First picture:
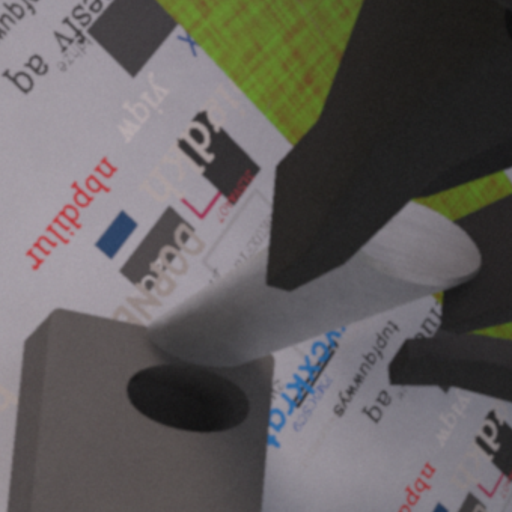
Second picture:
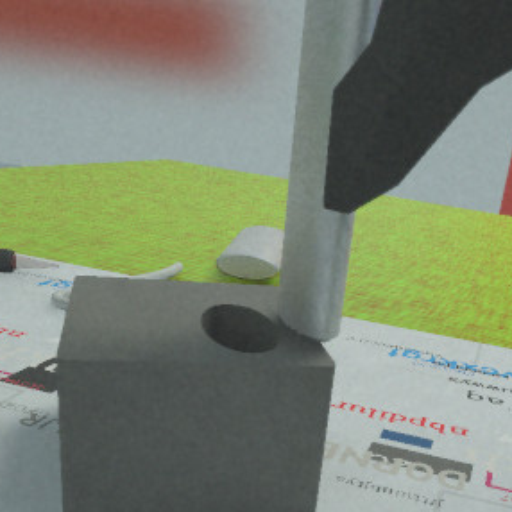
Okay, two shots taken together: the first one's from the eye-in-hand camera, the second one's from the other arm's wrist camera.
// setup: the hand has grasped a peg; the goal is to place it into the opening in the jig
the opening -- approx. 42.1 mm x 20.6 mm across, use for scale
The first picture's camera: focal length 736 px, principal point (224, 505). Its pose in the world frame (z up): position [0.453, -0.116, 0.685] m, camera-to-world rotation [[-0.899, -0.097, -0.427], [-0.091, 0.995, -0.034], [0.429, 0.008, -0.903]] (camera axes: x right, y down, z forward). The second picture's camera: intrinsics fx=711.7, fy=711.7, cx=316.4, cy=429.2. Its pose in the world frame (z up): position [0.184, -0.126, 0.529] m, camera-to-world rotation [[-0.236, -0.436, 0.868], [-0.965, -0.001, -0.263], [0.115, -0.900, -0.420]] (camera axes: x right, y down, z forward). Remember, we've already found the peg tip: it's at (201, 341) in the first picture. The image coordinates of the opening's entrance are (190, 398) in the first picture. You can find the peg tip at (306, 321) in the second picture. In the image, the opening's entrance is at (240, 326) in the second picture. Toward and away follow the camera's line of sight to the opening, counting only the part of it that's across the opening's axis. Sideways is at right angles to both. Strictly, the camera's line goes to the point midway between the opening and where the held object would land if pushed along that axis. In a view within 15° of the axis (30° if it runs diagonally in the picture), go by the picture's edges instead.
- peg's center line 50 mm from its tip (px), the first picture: (281, 302)
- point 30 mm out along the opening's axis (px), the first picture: (232, 385)
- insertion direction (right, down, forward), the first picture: [-0.43, -0.01, 0.90]
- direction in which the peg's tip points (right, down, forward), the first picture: [-0.43, -0.01, 0.90]
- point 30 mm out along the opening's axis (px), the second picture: (248, 211)
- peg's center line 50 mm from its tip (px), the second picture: (329, 124)
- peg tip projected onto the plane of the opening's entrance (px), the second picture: (305, 330)
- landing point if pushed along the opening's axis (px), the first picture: (198, 342)
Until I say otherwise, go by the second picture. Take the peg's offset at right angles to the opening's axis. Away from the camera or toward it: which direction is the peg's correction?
Toward the camera.
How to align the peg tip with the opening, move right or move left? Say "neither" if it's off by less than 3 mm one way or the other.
left
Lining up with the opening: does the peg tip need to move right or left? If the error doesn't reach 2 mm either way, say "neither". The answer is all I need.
left
